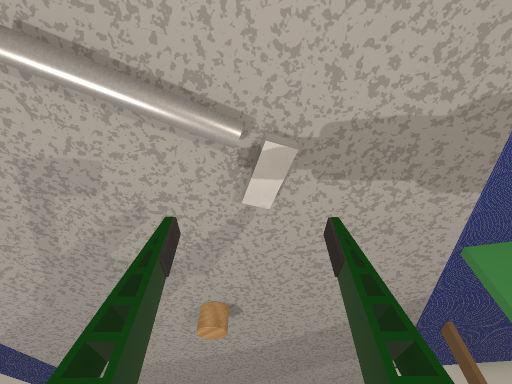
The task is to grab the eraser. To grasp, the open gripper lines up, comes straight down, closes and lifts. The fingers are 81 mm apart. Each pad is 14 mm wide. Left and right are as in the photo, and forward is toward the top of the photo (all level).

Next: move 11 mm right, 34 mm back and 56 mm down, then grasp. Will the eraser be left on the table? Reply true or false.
false

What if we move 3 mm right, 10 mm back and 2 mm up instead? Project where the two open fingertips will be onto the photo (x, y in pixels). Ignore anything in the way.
(187, 240) and (329, 240)

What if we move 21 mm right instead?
(216, 225) and (362, 225)

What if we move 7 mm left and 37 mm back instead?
(180, 264) and (305, 264)

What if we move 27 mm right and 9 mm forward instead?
(226, 214) and (378, 214)

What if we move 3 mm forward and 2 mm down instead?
(178, 218) and (325, 219)

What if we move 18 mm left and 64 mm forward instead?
(98, 113) and (308, 115)

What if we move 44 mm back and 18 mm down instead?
(196, 247) and (309, 248)

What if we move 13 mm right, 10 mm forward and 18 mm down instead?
(204, 190) and (344, 191)
